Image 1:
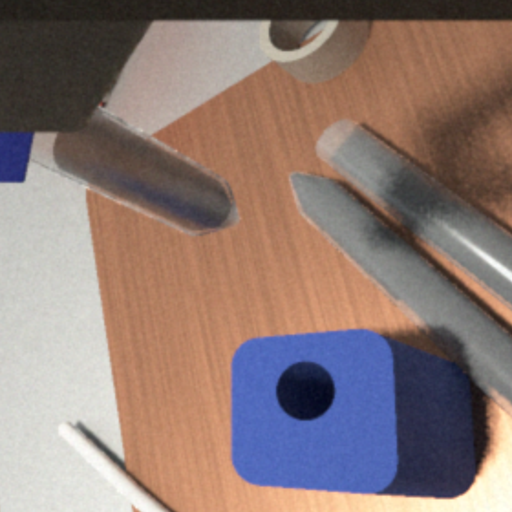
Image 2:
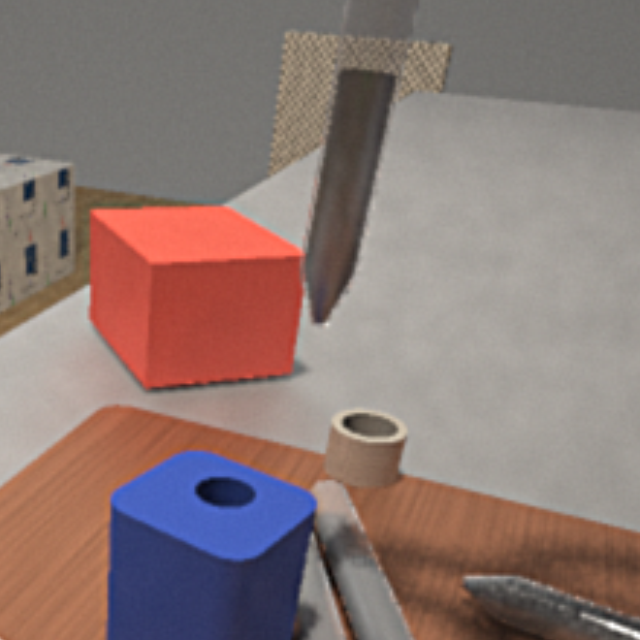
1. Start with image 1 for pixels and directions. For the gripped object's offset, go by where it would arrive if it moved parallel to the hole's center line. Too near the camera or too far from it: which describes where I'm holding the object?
Too far from it.
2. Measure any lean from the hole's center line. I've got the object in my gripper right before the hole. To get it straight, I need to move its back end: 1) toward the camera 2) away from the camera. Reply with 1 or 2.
2
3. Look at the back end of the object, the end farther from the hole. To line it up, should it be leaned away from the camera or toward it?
Away
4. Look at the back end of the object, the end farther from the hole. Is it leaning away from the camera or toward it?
Toward it
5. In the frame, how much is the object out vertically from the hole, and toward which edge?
32.6 mm, toward the top edge
